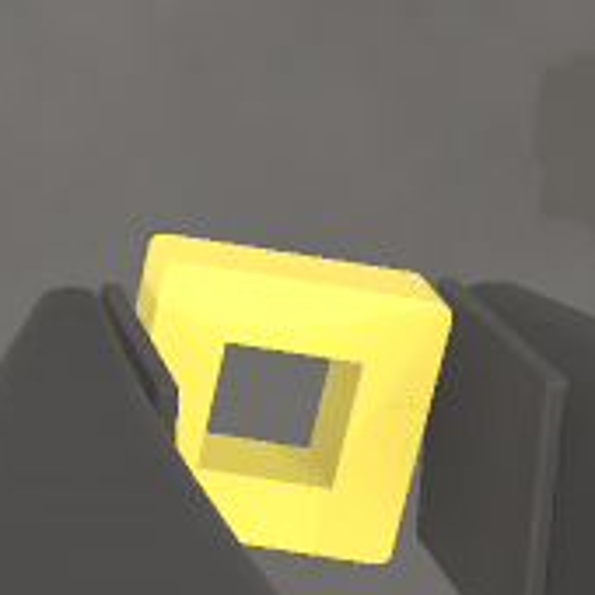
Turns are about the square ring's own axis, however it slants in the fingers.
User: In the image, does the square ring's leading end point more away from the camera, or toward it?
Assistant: away
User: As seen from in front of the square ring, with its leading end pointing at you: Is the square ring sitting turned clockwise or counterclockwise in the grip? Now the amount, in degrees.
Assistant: counterclockwise, 9°
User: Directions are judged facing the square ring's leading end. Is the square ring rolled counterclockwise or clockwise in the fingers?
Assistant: counterclockwise
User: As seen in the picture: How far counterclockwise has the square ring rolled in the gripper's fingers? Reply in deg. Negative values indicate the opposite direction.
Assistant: -9
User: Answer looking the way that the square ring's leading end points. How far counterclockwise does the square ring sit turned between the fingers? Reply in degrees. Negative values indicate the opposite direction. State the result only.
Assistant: -9
